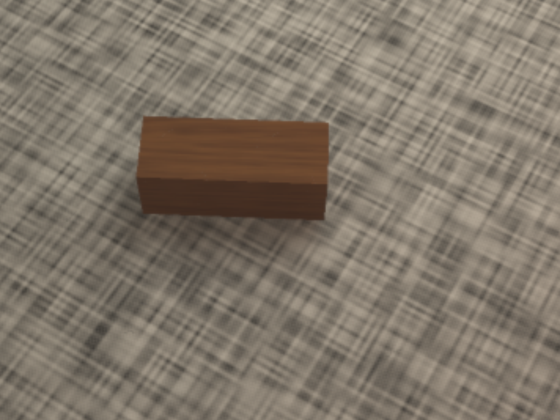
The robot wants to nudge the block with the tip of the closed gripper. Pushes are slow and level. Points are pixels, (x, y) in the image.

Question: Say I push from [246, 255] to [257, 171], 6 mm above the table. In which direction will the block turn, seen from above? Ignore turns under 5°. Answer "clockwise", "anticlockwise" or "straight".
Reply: anticlockwise
